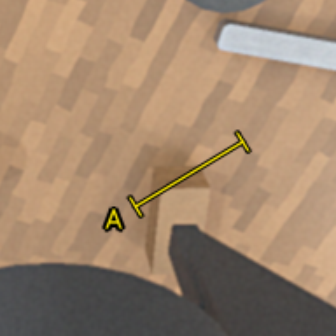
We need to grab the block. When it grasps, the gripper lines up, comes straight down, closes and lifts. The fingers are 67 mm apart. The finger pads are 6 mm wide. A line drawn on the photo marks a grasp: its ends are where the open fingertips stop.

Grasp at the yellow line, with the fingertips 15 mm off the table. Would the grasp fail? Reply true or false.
true
